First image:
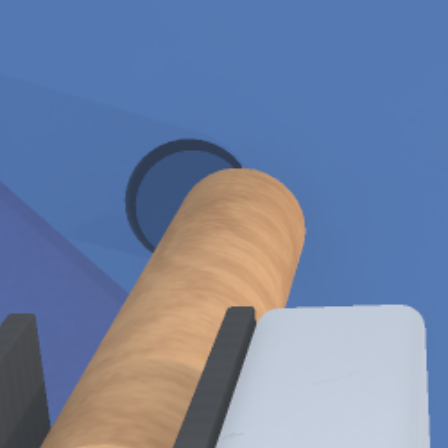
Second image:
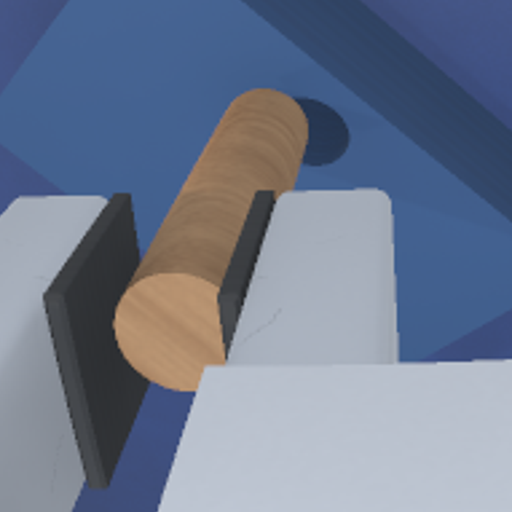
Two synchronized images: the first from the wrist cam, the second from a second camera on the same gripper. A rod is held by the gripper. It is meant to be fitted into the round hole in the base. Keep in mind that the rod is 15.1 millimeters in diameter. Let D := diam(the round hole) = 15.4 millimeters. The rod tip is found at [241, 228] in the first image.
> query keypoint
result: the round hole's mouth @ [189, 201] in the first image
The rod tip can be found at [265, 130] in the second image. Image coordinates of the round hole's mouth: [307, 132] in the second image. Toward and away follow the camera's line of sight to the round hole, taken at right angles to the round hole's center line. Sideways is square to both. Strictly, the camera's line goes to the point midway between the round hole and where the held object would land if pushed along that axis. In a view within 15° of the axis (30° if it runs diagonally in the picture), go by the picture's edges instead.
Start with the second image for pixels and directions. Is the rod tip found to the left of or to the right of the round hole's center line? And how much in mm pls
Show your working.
Tip at [265, 130], round hole at [307, 132]
Gap along the axis ≈ 4.6 mm
Pushed straight in, it lands at [272, 114]
Its miss has a component of 39.5 px to the left
Scale that way ≈ 5.63 px/mm
Offset = 39.5 / 5.63 = 7.0 mm
Final answer: left, 7.0 mm

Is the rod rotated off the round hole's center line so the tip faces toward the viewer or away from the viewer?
away

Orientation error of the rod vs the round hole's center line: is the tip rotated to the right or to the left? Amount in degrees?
left, 1°

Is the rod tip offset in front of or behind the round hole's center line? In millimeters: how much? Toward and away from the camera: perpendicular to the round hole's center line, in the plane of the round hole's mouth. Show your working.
Tip at [265, 130], round hole at [307, 132]
Gap along the axis ≈ 4.6 mm
Pushed straight in, it lands at [272, 114]
Its miss has a component of 3.2 px toward the viewer
Scale that way ≈ 4.25 px/mm
Offset = 3.2 / 4.25 = 0.8 mm
Final answer: in front, 0.8 mm

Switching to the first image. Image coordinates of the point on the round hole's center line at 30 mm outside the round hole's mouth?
[183, 193]

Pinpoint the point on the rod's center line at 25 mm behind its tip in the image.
[207, 308]

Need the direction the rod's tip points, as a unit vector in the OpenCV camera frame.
[-0.02, -0.32, 0.95]

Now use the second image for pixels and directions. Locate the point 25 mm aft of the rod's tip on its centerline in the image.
[242, 184]

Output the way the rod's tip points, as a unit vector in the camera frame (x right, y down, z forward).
[-0.02, -0.32, 0.95]

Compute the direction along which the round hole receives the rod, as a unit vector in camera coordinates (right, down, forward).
[0.14, -0.61, 0.78]

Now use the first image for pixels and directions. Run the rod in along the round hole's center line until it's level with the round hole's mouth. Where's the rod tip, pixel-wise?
[241, 228]

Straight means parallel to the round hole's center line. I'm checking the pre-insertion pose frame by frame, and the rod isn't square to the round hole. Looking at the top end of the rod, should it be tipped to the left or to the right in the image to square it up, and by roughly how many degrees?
To the right, about 9°

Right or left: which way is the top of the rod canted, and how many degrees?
Left, 9 degrees

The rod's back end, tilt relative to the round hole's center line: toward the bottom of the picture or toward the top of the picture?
down

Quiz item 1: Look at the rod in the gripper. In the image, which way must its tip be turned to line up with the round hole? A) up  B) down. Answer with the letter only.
B

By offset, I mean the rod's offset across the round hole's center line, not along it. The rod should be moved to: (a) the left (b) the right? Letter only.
a

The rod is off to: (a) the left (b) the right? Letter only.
b
